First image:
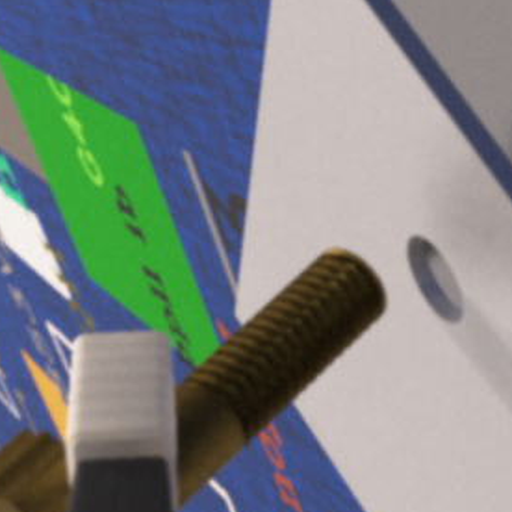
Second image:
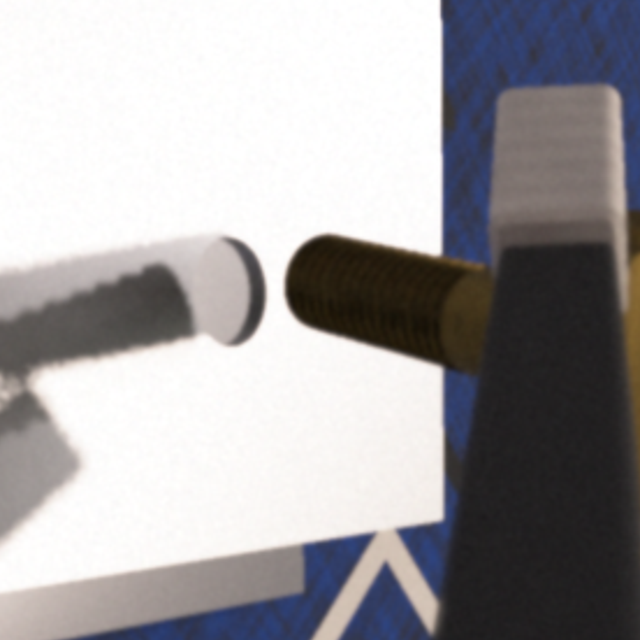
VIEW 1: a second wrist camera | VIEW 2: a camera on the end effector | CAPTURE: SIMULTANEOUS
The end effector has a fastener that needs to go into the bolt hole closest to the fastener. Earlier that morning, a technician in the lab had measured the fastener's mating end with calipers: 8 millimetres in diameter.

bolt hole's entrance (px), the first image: (434, 279)
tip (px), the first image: (354, 282)
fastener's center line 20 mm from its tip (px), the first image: (206, 420)
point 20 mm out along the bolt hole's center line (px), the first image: (242, 386)
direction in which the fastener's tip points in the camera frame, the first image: [0.66, -0.64, 0.39]
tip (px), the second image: (322, 281)
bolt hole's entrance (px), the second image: (231, 292)
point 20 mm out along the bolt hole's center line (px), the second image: (445, 287)
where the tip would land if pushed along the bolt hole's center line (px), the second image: (262, 282)
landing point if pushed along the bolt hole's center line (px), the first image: (410, 251)

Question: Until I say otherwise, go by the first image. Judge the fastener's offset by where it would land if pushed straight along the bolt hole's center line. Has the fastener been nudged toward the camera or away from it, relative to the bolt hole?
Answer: Away from it

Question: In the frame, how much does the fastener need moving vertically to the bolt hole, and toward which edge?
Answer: 3 mm, toward the bottom edge

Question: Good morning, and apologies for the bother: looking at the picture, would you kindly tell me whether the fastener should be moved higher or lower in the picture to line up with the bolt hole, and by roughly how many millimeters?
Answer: Lower, by 3 mm

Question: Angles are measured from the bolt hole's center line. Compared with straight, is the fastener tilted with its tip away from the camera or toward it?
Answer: It's tilted with its tip away from the camera.

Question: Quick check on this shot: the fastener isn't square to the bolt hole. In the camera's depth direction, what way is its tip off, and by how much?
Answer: Away from the camera, 15°

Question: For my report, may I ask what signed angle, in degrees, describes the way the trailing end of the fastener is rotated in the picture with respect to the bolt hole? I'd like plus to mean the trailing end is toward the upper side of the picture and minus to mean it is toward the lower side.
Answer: -12°

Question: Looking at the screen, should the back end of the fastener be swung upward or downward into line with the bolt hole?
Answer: upward

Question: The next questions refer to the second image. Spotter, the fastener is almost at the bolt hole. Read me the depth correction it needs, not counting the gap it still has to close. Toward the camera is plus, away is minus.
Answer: +4 mm

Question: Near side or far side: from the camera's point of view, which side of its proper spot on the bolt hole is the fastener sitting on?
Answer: Far side

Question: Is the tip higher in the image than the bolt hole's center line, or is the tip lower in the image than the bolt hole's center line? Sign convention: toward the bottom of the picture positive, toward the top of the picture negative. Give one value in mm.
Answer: -1

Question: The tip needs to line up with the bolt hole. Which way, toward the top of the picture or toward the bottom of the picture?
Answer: down
